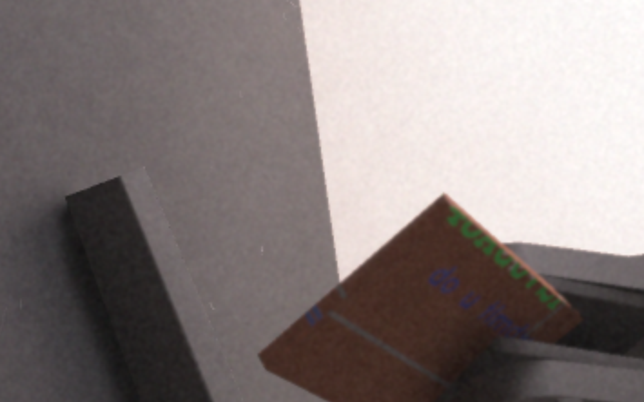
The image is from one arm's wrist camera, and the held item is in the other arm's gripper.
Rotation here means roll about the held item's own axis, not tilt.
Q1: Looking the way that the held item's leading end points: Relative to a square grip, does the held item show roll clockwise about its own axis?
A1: Yes
